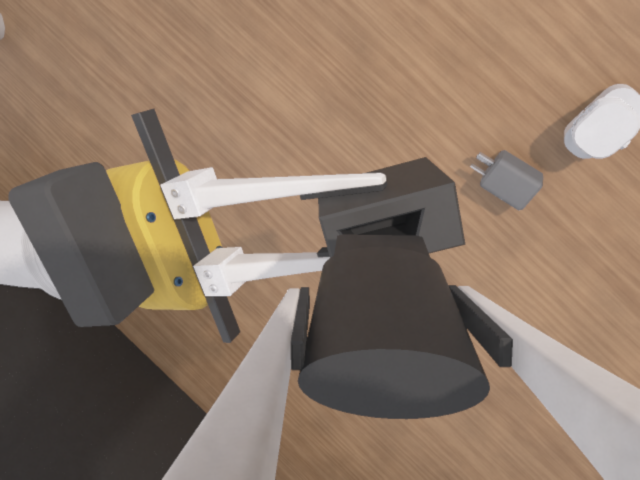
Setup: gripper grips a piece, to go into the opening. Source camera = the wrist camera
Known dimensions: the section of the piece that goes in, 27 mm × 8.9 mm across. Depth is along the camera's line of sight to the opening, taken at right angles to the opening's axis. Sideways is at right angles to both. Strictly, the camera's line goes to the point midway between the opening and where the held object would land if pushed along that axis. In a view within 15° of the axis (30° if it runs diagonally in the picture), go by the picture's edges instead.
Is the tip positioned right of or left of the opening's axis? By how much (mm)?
3.0 mm left
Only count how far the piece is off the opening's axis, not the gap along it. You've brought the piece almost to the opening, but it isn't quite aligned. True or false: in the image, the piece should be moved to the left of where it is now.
False
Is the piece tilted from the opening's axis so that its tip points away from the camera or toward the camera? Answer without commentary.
Away
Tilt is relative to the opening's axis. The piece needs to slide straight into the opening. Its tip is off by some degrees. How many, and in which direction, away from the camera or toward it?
4 degrees, away from the camera.
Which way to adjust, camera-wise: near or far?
Far.
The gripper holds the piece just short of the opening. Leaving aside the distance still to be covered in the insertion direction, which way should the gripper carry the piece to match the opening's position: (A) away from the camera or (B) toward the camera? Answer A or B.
A
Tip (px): (378, 246)
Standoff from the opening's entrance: 13.5 mm
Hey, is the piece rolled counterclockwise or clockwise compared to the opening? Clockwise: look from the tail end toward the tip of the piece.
Clockwise
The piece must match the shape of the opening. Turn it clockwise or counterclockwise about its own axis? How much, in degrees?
14° counterclockwise
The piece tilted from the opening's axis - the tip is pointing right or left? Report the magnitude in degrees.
4° right
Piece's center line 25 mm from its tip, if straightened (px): (390, 280)
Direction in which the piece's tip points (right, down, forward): [0.08, -0.31, 0.95]
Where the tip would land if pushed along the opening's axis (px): (374, 232)
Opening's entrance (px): (384, 234)
